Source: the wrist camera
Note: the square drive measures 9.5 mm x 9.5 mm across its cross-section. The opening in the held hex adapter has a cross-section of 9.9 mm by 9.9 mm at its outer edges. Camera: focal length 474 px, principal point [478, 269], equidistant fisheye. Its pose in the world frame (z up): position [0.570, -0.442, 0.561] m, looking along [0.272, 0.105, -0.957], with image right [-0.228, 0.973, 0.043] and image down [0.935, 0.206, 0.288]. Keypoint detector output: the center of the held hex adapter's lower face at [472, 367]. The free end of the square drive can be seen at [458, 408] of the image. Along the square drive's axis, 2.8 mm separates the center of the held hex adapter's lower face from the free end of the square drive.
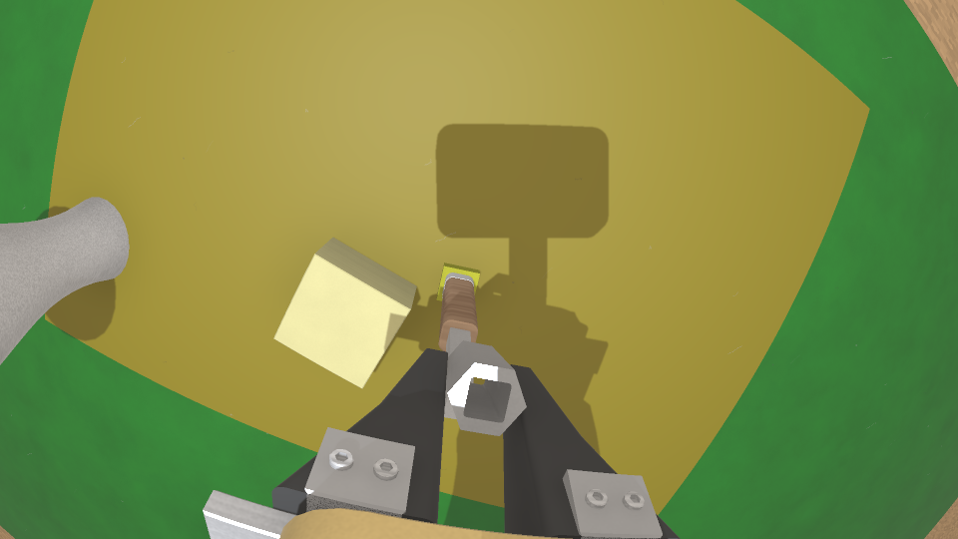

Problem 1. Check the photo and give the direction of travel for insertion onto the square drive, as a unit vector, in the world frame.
[0.00, 0.00, -1.00]

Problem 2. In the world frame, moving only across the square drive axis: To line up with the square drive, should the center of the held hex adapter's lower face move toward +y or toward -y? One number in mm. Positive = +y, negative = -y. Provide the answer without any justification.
-0.5

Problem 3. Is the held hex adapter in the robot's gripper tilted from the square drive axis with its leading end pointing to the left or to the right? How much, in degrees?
3° left

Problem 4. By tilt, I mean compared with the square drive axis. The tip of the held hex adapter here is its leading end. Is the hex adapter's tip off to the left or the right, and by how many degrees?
The left, 3°

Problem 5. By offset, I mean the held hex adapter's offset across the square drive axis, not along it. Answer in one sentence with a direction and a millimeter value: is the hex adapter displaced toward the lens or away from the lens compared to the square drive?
It is displaced 17.6 mm toward the lens.

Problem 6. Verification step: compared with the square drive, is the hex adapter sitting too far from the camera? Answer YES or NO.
NO

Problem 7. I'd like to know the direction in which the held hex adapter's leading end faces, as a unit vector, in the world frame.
[0.32, 0.02, -0.95]

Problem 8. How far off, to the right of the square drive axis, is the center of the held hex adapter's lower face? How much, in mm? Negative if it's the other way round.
4.9

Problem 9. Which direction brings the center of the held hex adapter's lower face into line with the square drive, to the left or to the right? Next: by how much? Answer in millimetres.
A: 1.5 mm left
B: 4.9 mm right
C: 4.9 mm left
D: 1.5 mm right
C

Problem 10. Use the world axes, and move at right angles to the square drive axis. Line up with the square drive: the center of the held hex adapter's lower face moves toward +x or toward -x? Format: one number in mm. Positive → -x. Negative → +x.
-18.3

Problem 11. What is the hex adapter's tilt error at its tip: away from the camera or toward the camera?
The tip is off by 18° away from the camera.
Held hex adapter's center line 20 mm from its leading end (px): [477, 380]
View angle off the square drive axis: 34°
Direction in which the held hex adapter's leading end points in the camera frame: [-0.10, 0.03, 0.99]
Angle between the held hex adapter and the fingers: 24°
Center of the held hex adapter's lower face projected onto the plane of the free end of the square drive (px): [471, 363]
